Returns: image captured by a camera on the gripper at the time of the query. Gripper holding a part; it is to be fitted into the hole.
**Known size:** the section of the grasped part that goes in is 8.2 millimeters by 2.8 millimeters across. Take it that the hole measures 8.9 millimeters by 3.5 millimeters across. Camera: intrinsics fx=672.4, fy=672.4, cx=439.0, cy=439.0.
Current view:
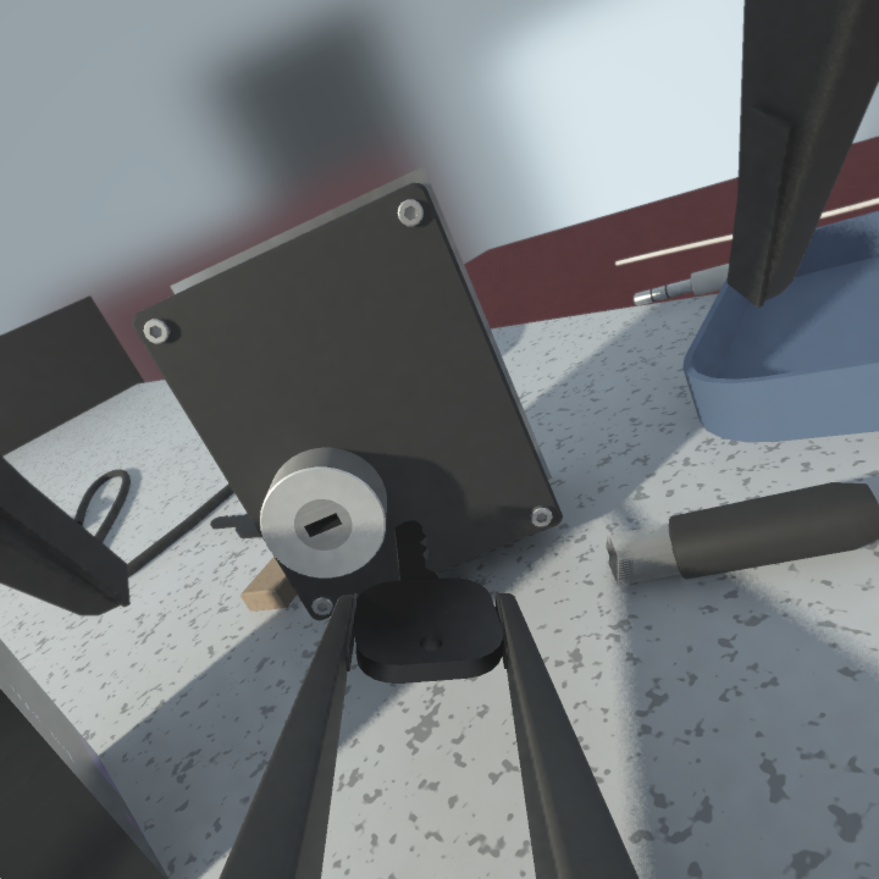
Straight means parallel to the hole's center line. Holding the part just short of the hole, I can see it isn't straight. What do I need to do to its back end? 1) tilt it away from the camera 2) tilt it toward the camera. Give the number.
1

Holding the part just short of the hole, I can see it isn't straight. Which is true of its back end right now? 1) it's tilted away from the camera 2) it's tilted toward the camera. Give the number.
2

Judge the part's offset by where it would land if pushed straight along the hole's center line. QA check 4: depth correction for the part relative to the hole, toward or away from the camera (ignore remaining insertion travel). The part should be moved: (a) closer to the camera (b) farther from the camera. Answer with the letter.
b

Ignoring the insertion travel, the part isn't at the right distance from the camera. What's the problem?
It's too close to the camera.

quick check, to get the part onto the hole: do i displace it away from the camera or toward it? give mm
away from the camera, 2.9 mm

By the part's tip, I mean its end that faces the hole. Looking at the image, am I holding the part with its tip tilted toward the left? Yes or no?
Yes

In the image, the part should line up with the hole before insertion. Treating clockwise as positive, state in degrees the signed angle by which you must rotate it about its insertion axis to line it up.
-24°

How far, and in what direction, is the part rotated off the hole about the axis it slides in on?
24 degrees clockwise

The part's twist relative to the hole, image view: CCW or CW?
CW

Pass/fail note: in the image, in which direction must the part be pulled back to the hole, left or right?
Left
